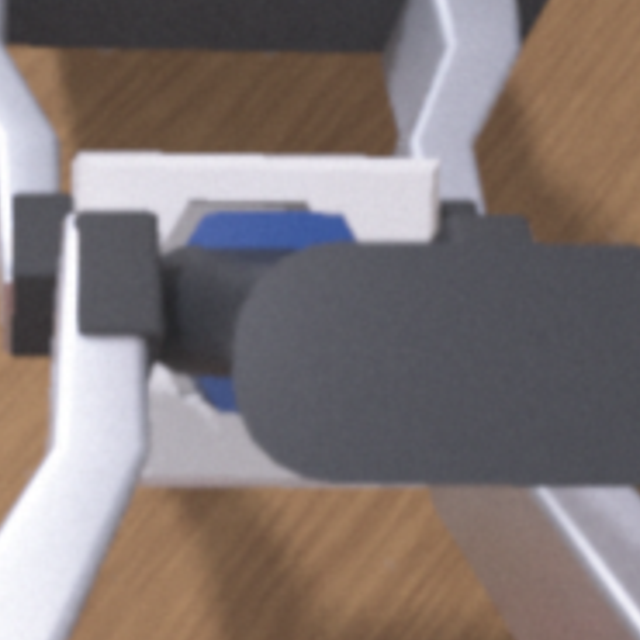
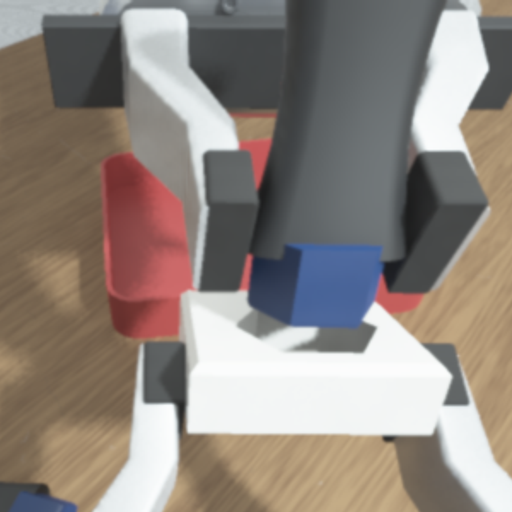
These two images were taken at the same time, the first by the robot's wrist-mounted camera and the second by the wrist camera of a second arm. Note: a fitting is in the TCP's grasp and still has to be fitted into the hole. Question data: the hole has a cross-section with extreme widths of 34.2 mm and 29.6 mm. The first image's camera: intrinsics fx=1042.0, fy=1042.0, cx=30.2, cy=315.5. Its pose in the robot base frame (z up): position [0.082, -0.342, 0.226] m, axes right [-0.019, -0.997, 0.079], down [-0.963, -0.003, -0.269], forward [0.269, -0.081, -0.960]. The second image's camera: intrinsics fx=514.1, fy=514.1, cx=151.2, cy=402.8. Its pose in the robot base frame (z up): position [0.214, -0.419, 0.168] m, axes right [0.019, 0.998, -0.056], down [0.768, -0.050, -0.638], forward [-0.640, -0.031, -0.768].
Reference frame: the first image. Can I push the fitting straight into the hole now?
Yes. It's lined up and straight, so slide it straight in.
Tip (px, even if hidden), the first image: (251, 306)
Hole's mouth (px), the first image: (245, 303)
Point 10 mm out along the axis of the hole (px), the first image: (262, 306)
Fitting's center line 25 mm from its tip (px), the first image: (299, 318)
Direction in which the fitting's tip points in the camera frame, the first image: [-0.01, -0.06, 1.00]
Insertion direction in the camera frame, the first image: [-0.02, -0.06, 1.00]
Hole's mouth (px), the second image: (306, 326)
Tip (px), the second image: (309, 307)
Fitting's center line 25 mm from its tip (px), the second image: (330, 192)
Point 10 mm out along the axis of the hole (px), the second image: (313, 285)
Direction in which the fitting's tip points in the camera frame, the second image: [-0.01, 0.86, 0.51]
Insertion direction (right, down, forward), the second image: [0.00, 0.86, 0.51]
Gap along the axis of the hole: 5 mm
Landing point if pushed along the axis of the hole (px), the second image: (306, 326)
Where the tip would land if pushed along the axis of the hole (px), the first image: (244, 304)
